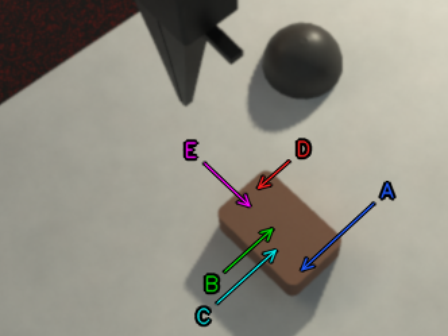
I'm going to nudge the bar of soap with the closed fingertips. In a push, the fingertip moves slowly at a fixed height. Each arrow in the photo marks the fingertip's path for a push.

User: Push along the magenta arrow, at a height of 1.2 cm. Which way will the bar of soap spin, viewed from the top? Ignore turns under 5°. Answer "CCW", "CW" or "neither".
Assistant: neither
